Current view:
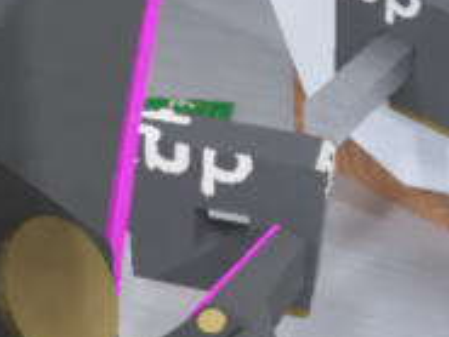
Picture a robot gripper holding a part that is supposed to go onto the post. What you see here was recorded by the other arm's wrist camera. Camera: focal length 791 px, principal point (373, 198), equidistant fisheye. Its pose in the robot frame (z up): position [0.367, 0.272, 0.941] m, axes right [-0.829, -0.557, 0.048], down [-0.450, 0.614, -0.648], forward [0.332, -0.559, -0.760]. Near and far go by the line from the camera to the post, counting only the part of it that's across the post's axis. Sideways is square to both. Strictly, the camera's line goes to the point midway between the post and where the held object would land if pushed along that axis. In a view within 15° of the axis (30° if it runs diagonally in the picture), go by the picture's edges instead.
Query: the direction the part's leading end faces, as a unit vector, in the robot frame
[0.45, -0.87, -0.21]
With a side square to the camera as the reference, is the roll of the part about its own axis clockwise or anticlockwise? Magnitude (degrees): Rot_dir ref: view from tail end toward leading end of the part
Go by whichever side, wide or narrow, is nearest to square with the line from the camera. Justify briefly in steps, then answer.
Across its leading end, its midline runs from (145, 183) to (326, 217)
Square to the camera, that would run from (147, 165) to (320, 235)
So it's rolled about 15° anticlockwise
Answer: 15° anticlockwise
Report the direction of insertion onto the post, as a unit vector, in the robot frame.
[0.00, -1.00, 0.00]
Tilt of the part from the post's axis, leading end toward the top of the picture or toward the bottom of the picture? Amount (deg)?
16° up
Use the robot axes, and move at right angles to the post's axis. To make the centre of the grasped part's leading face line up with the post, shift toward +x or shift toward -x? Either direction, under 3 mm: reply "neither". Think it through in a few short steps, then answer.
Move toward the bottom of the picture ≈ 1.0 mm, along [-0.85, 0.00, -0.52]
Move away from the viewer ≈ 3.7 mm, along [0.52, 0.00, -0.85]
x: 1.0 × -0.85 + 3.7 × 0.52 = 1.1 mm
Answer: neither
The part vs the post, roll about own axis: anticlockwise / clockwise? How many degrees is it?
1° clockwise
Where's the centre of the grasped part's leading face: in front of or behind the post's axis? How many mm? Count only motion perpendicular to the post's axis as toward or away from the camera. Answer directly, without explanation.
3.7 mm in front
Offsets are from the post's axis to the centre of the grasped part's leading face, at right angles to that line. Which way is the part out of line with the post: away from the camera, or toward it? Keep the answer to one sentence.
It is out of line toward the camera.
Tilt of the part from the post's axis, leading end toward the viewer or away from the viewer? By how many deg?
25° away
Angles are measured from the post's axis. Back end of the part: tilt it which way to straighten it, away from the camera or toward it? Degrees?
Away from the camera, 25°
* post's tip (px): (319, 125)
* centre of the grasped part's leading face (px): (234, 200)
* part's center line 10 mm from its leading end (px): (221, 231)
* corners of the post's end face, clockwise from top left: (303, 103), (336, 119), (335, 148), (304, 131)
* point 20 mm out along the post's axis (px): (263, 179)
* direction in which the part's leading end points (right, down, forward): [0.10, -0.60, 0.79]
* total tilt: 30°
